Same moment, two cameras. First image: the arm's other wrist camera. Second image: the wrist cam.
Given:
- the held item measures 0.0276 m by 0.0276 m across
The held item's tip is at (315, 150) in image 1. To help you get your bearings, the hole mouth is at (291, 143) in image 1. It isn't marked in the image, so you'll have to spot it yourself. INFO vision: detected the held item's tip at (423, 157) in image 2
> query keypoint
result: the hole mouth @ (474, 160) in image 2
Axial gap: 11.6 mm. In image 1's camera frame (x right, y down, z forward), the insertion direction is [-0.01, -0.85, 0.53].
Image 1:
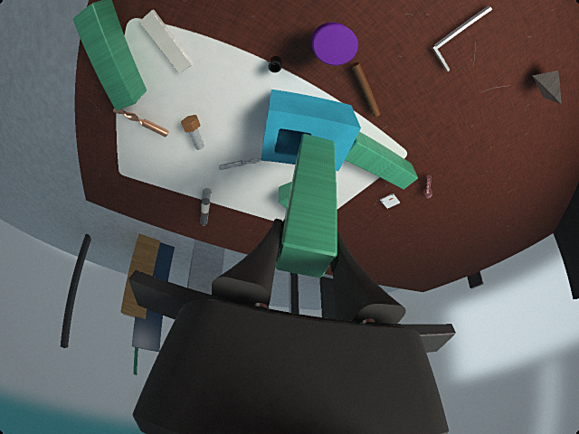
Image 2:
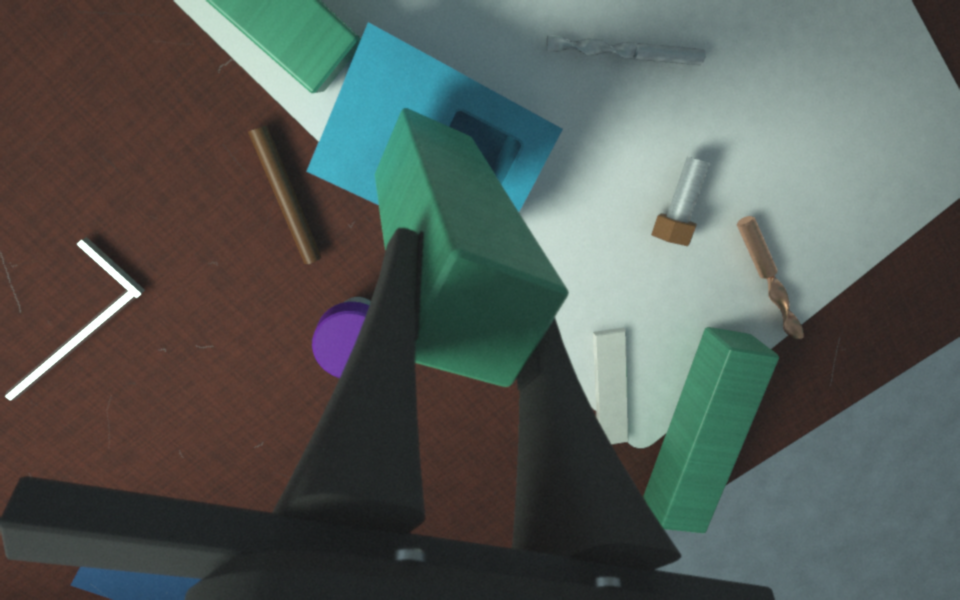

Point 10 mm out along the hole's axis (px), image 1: (292, 150)
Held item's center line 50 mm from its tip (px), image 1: (311, 187)
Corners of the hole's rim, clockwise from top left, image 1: (279, 129), (311, 134), (303, 156), (274, 152)
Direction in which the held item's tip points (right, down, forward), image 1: [0.13, -0.74, 0.65]
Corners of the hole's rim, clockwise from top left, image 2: (457, 108), (523, 143), (489, 209), (425, 177)
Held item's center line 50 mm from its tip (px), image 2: (443, 212)
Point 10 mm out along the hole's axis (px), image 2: (476, 164)
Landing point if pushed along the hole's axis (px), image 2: (422, 153)
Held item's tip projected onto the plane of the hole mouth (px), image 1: (313, 141)

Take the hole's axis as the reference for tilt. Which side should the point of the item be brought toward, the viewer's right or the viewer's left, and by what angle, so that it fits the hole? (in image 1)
The viewer's left, 7°

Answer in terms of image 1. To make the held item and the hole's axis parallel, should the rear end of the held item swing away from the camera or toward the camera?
Away

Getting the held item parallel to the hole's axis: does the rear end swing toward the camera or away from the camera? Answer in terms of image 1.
Away

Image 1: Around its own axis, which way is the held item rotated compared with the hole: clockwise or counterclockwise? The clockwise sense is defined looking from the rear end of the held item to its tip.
Counterclockwise

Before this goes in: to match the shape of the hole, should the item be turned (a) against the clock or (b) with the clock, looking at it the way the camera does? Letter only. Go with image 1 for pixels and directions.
b

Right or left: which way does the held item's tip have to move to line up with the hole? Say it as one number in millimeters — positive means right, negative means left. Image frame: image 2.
19.5

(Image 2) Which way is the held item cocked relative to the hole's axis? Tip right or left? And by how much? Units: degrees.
Left, 6 deg

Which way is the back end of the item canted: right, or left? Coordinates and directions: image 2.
It's canted right.
